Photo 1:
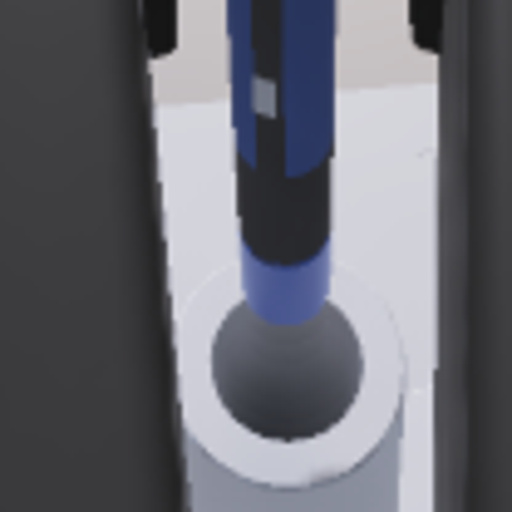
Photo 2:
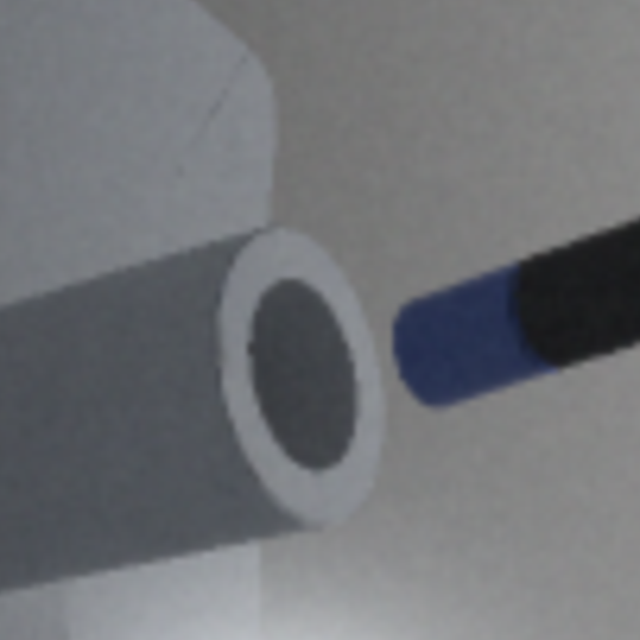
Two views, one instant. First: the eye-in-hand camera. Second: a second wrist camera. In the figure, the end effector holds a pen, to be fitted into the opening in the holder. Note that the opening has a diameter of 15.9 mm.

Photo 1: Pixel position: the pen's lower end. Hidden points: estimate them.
(285, 282)
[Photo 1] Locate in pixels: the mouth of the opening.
(286, 361)
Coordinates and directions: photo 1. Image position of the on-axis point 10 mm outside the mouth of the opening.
(286, 308)
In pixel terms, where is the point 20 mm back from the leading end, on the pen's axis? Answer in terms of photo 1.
(284, 190)
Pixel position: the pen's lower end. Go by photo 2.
(419, 357)
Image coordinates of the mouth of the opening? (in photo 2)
(305, 374)
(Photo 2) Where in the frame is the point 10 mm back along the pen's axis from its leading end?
(505, 327)
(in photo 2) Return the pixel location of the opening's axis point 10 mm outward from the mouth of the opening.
(392, 352)
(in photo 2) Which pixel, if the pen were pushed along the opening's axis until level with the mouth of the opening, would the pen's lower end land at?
(316, 382)
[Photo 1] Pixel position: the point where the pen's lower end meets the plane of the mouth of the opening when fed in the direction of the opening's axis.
(286, 344)
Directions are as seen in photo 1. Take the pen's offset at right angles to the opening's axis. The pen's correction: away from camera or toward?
Toward the camera.
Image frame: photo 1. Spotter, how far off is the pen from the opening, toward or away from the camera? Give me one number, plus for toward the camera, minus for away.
-2 mm
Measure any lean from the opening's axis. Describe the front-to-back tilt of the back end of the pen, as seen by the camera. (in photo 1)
Leaning toward the camera
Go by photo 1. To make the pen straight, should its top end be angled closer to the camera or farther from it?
It should be angled farther from the camera.
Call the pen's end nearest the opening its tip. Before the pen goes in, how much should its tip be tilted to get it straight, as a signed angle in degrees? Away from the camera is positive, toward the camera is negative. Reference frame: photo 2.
-6.0°
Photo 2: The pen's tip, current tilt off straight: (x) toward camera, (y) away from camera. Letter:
y
